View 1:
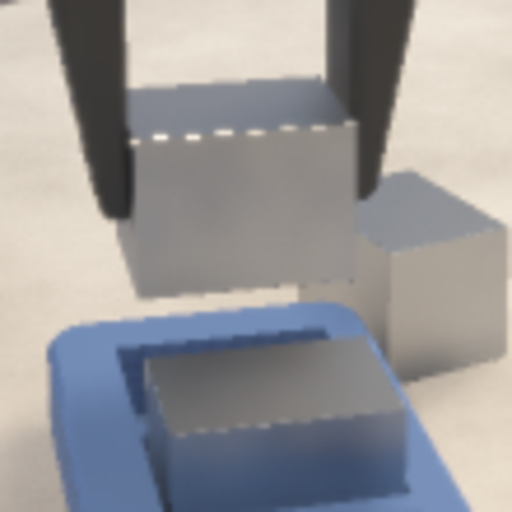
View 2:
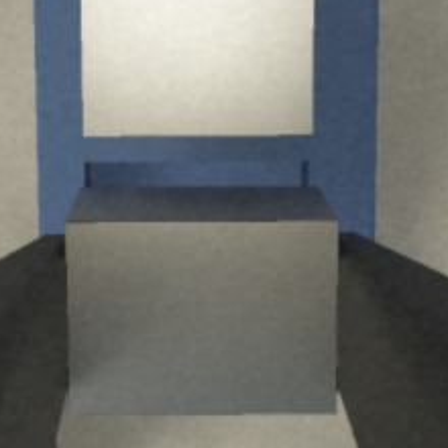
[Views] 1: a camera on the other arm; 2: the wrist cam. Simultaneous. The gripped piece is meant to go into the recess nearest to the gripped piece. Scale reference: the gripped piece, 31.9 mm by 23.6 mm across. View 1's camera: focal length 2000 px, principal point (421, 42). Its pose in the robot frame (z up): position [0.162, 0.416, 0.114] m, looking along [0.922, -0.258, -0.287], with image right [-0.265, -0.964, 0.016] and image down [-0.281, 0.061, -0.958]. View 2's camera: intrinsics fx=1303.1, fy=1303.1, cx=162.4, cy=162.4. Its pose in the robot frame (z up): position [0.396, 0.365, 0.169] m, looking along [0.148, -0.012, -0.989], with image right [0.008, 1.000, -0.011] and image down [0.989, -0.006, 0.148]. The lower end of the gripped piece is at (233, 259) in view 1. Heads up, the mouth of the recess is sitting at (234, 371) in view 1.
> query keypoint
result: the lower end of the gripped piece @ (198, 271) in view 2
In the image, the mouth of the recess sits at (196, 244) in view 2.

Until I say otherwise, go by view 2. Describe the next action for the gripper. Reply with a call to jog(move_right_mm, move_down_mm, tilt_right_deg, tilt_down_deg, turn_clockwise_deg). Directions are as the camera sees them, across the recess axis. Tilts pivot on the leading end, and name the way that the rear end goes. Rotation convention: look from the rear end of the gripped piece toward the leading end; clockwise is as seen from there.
jog(0.0, 0.1, 0, 0, 0)

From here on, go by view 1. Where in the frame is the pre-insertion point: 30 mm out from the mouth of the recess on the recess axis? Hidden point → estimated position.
(232, 187)

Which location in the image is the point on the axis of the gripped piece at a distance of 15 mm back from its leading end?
(232, 165)

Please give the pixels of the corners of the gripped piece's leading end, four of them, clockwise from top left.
(117, 239), (320, 222), (355, 280), (137, 301)

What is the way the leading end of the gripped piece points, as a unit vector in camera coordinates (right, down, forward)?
[-0.02, 0.96, 0.29]

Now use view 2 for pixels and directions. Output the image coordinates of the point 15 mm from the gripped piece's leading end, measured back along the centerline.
(200, 299)

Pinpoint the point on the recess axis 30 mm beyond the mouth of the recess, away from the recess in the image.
(200, 293)

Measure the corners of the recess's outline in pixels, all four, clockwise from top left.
(84, 162), (309, 160), (307, 324), (87, 325)

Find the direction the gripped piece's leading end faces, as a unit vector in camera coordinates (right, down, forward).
[0.01, -0.15, 0.99]

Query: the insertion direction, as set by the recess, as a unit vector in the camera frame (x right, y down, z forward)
[0.01, -0.15, 0.99]

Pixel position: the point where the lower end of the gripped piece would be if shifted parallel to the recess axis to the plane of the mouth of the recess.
(196, 243)

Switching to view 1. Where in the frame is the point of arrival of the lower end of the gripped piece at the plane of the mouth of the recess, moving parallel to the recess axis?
(235, 372)

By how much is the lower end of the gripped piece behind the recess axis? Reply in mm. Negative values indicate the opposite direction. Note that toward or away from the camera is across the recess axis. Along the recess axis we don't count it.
-0.1
